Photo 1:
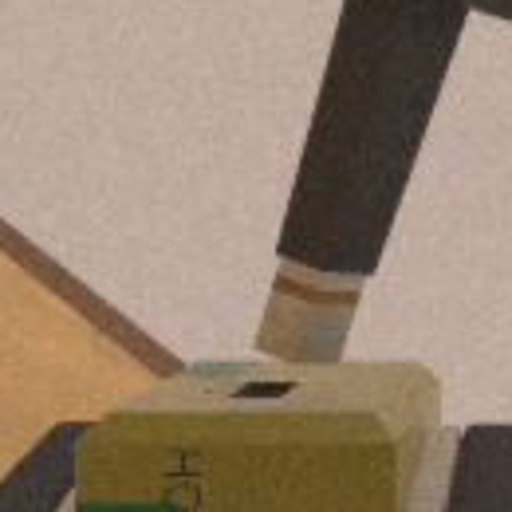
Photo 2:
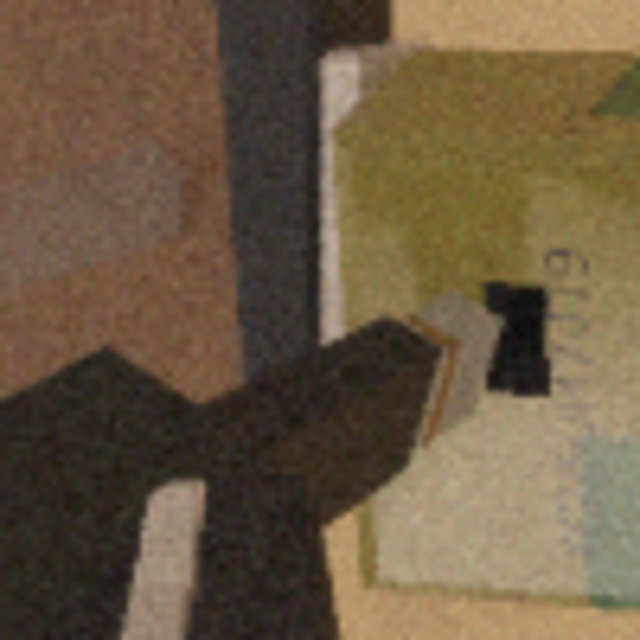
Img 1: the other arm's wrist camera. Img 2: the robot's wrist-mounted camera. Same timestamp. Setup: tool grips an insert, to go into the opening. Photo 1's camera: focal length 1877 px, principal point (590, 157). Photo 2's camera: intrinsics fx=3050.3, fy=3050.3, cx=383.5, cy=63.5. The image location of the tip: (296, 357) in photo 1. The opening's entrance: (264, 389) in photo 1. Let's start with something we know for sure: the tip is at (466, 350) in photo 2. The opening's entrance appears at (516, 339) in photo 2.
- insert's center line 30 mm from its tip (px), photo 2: (111, 564)
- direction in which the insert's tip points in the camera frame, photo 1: [-0.30, 0.95, 0.02]
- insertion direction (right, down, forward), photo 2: [0.29, -0.27, 0.92]
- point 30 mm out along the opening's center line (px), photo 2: (350, 571)
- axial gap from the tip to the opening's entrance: 2.3 mm
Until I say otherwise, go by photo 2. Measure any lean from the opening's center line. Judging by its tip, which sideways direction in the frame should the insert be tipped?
Left
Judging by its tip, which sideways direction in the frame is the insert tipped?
Right
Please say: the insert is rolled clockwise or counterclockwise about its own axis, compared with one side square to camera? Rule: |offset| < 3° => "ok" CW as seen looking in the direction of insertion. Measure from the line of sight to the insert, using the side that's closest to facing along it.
counterclockwise
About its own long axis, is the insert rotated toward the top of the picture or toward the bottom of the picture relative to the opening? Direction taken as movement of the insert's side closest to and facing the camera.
down
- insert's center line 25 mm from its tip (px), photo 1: (407, 7)
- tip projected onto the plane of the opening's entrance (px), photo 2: (477, 336)
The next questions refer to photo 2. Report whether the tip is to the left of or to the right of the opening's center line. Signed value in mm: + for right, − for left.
-2.2
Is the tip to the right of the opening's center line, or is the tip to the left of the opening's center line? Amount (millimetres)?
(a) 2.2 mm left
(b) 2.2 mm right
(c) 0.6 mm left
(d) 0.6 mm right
a
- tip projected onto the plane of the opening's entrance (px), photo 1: (296, 389)
